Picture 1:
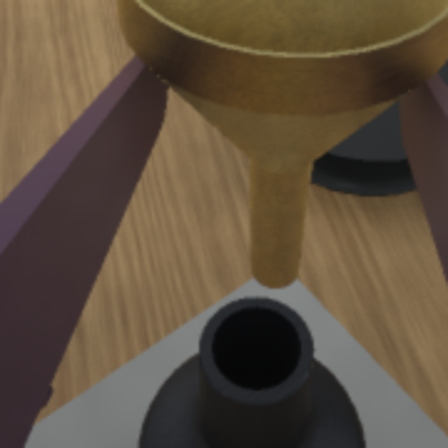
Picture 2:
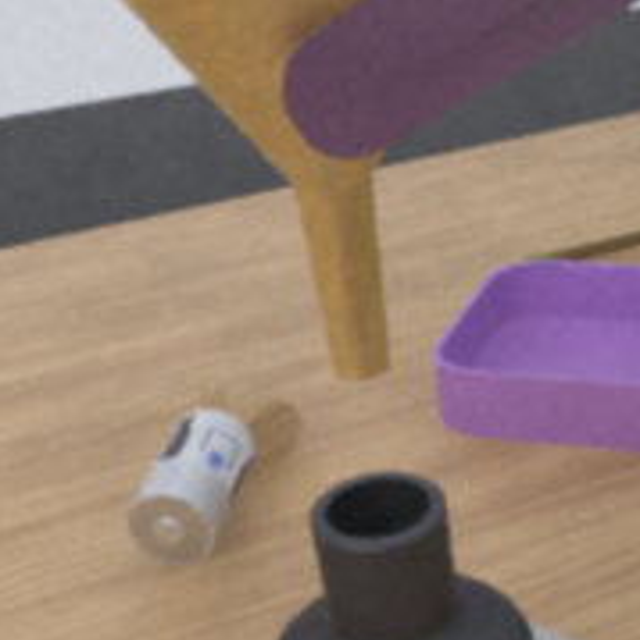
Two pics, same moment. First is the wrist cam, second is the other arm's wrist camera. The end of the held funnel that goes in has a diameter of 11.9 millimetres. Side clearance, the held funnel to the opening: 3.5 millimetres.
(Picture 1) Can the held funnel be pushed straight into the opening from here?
No. Shift the held funnel 3 mm to the left. Then push it straight in.
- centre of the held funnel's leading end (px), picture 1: x=274, y=267
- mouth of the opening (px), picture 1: x=256, y=346
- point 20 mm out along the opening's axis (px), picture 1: x=259, y=282
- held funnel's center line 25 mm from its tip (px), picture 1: x=279, y=174
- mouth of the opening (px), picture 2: x=377, y=507
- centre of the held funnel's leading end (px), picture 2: x=362, y=367
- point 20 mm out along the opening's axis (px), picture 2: x=361, y=408
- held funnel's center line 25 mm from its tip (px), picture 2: x=339, y=219
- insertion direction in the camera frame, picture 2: [0.07, 0.82, 0.57]
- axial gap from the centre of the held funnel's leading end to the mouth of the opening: 26 mm
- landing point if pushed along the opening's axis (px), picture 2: x=382, y=497
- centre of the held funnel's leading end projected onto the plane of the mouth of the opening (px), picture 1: x=270, y=352
